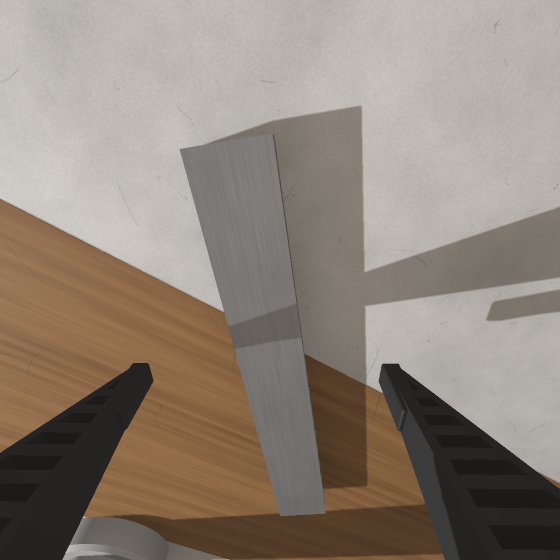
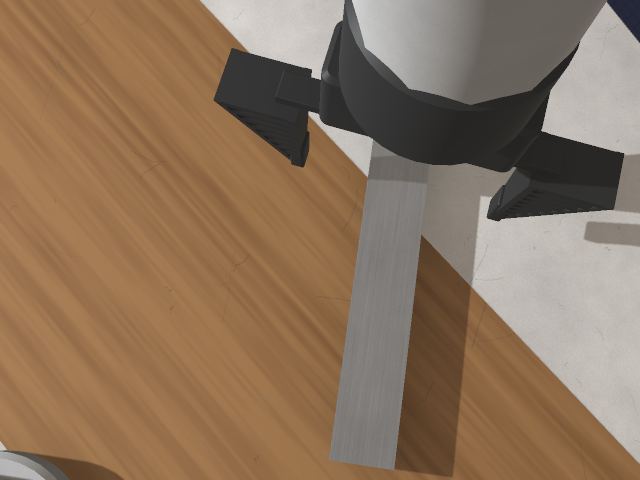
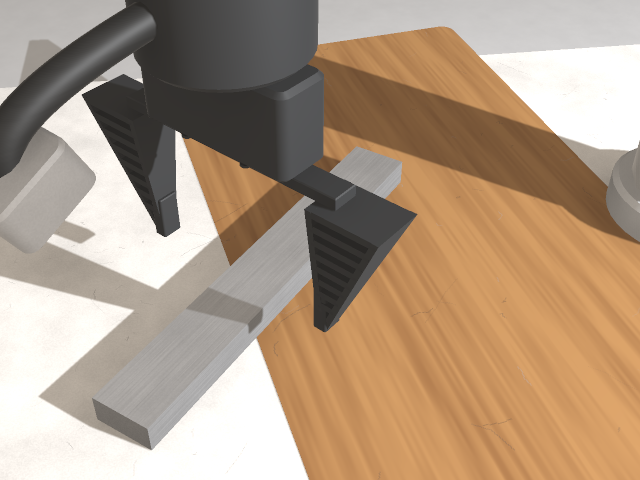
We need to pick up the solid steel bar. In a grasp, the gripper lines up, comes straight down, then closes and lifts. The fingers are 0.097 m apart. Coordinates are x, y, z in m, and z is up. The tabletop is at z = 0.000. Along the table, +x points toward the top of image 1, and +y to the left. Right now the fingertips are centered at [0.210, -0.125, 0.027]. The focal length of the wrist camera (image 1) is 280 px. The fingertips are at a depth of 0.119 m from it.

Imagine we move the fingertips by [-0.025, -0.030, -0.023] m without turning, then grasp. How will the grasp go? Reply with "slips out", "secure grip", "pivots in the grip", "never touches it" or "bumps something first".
secure grip

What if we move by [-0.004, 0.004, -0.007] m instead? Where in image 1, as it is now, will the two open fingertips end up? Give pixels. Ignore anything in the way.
[150, 367] and [363, 367]
